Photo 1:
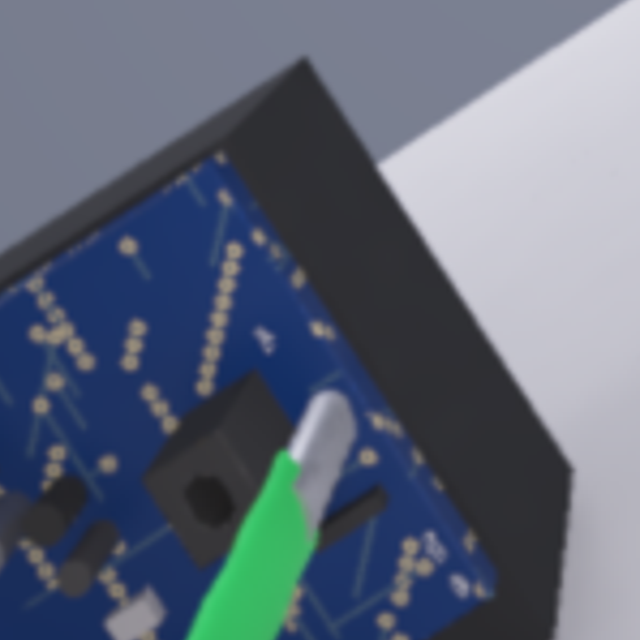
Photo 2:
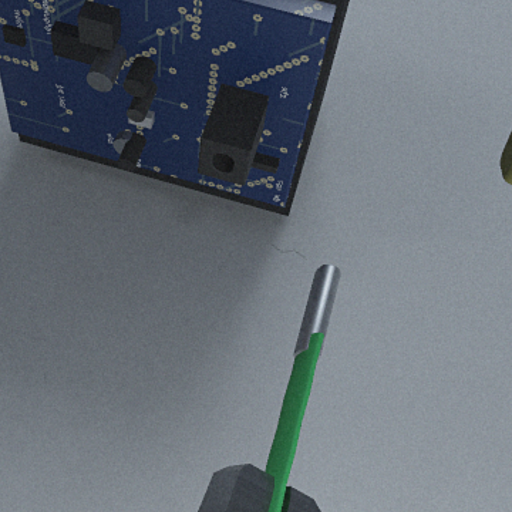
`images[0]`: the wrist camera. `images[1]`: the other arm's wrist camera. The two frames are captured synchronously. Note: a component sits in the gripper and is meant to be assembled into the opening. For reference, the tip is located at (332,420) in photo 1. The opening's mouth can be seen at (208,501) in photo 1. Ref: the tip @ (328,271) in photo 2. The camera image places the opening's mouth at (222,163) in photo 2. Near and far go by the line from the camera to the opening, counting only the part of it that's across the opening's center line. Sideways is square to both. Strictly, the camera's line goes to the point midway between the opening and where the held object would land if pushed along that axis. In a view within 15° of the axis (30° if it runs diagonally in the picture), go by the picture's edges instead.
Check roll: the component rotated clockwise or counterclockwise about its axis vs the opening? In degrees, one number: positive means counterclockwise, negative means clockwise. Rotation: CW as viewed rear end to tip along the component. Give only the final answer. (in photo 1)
-17.2
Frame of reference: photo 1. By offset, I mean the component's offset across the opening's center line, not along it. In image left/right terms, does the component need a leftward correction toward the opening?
Yes
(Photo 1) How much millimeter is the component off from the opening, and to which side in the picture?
7 mm to the right
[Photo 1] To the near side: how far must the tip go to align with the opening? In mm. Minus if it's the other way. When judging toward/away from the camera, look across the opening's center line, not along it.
-25
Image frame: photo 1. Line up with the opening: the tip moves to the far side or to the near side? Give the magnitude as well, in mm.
Far side, 25 mm
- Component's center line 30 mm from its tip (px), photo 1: (246,610)
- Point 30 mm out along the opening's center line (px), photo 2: (178,287)
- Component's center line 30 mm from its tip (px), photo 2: (289,424)
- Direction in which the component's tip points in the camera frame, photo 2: [0.29, -0.80, 0.52]
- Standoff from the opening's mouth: 21 mm
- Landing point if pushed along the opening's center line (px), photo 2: (351,180)
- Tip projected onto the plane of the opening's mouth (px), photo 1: (375,326)
